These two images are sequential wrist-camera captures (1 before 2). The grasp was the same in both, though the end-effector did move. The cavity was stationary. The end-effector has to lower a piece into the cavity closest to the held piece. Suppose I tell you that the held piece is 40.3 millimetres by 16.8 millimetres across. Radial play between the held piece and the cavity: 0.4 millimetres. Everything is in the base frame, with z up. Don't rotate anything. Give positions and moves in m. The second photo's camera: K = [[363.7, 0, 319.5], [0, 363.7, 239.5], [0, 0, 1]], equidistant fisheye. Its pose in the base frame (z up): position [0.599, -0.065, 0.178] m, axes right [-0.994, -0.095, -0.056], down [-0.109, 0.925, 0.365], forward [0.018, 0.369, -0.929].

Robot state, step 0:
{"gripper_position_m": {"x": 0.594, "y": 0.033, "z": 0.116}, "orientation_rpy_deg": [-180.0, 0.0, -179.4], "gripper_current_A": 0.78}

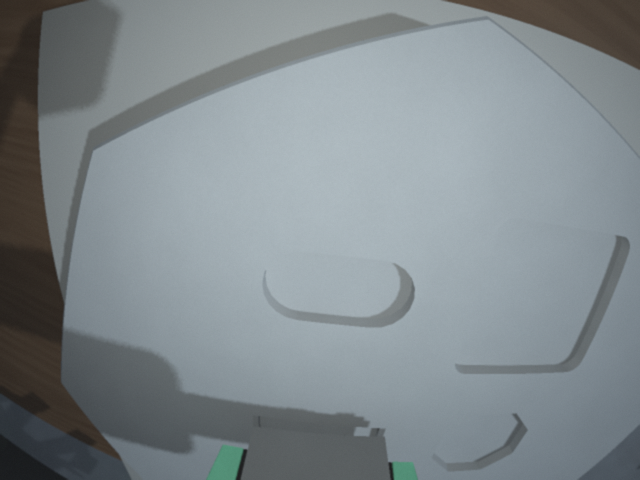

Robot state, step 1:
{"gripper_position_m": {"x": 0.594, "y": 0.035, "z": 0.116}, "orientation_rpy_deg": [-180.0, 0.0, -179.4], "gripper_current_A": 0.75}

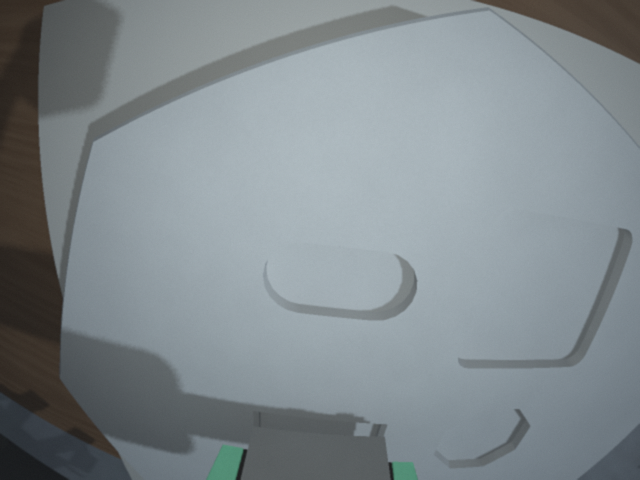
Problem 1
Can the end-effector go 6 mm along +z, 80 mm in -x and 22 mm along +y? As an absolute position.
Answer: {"x": 0.514, "y": 0.057, "z": 0.122}
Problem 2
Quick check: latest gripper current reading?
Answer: 0.75 A
